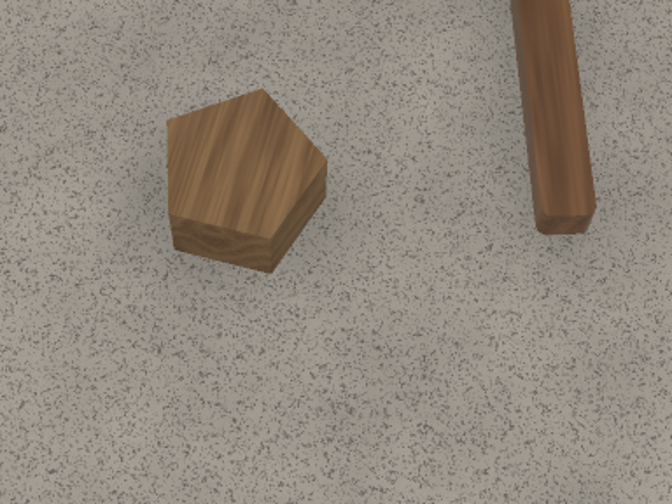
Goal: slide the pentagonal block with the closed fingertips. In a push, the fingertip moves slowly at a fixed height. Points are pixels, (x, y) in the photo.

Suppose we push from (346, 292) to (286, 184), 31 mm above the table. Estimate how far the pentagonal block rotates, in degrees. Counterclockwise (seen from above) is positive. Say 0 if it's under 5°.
12

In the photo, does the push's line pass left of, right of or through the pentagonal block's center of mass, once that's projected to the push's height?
Right of it

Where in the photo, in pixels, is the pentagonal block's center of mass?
(240, 182)

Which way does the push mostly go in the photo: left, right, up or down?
up
